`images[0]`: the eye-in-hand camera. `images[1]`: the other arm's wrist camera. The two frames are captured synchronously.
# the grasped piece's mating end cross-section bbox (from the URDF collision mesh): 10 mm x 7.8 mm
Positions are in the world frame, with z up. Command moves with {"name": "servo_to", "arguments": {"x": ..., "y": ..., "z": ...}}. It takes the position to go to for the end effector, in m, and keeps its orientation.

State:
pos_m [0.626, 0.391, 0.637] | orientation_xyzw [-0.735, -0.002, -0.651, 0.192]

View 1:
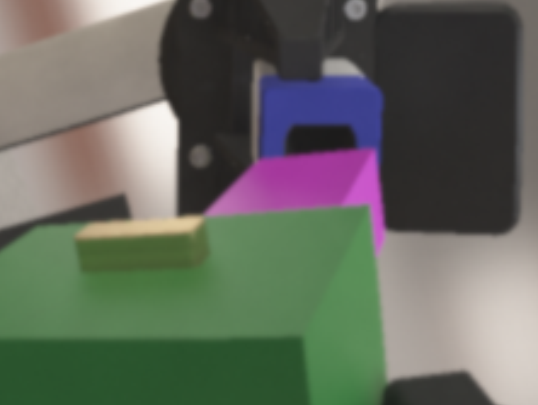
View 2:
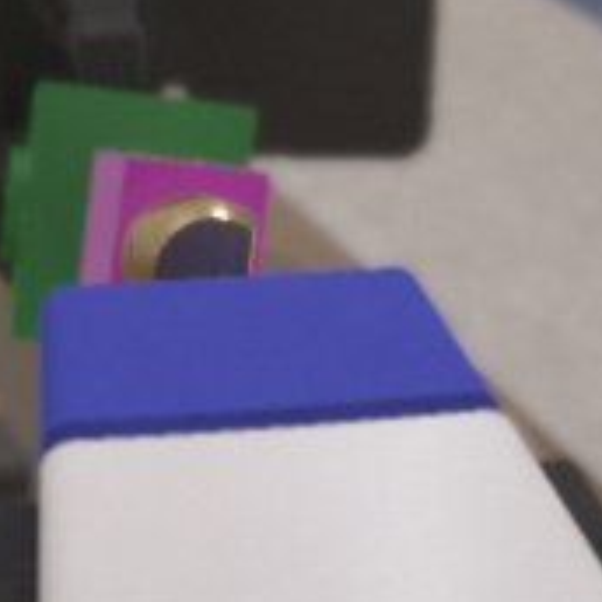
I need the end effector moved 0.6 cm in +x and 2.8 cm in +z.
{"name": "servo_to", "arguments": {"x": 0.632, "y": 0.391, "z": 0.665}}
